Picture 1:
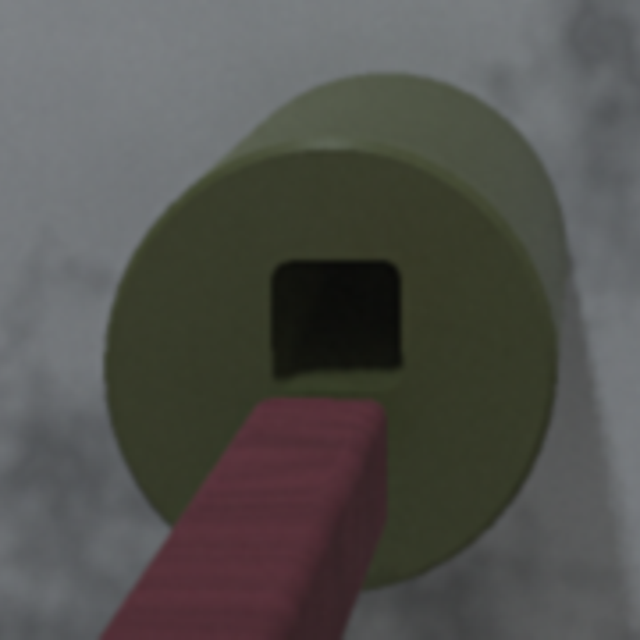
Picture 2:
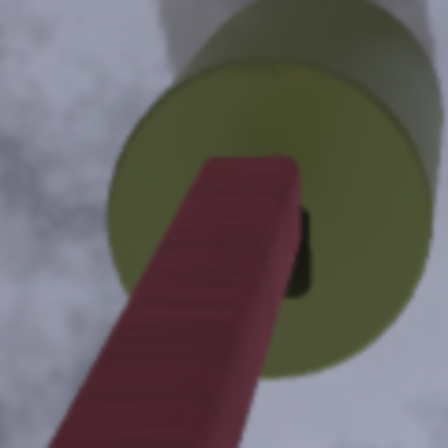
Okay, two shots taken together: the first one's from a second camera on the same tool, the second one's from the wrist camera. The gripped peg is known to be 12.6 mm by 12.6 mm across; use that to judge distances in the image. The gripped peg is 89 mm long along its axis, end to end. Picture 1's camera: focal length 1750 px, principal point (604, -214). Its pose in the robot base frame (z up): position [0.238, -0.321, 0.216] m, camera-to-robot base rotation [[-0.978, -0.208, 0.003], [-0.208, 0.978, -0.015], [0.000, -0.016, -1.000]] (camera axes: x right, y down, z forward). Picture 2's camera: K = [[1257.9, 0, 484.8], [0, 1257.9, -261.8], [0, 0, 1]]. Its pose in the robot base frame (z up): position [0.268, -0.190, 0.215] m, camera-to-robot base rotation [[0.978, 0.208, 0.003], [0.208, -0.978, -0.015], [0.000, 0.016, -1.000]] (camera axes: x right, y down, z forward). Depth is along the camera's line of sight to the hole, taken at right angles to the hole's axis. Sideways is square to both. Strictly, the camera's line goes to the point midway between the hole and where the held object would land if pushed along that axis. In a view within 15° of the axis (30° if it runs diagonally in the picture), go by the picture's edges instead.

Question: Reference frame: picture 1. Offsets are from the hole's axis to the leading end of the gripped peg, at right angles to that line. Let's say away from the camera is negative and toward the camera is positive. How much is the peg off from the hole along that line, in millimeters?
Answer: -9 mm
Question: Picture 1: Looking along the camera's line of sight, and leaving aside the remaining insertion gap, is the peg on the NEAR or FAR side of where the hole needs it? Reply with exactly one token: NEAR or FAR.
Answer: FAR
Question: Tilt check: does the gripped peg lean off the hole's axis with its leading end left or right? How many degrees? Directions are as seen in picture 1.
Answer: right, 1°
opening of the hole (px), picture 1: (336, 325)
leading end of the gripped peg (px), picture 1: (319, 468)
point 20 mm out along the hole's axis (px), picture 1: (301, 393)
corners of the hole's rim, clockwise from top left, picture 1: (270, 260), (401, 258), (403, 390), (271, 392)
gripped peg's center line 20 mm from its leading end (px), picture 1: (272, 557)
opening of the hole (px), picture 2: (263, 251)
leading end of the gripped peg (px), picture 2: (250, 204)
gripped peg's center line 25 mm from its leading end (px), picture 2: (212, 296)
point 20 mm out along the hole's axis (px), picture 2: (234, 321)
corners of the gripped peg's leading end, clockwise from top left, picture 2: (200, 156), (299, 155), (300, 253), (201, 254)
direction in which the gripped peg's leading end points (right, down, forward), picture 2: [-0.02, -0.03, 1.00]
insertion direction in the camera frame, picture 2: [0.00, -0.02, 1.00]
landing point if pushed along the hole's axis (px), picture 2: (263, 176)
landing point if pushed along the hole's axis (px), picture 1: (335, 430)
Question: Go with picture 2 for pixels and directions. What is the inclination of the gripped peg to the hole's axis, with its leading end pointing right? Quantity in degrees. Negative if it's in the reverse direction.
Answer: -1
